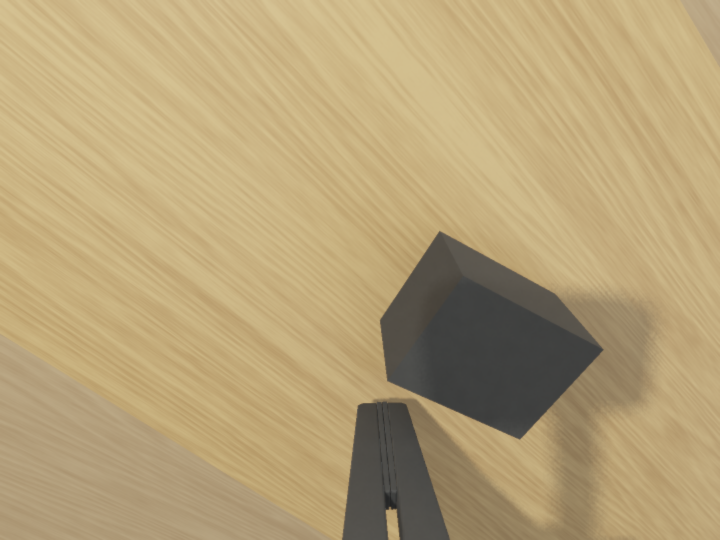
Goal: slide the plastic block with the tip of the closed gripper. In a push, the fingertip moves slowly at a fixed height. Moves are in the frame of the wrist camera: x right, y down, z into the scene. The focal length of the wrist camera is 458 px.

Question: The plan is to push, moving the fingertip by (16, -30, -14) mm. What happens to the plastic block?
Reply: It slides, and turns clockwise by about 20° (seen from above).

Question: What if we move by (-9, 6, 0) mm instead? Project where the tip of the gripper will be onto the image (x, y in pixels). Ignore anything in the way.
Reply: (356, 428)

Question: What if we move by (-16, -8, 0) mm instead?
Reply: (333, 385)

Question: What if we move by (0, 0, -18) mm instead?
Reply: (384, 427)

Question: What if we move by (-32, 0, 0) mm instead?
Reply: (288, 409)
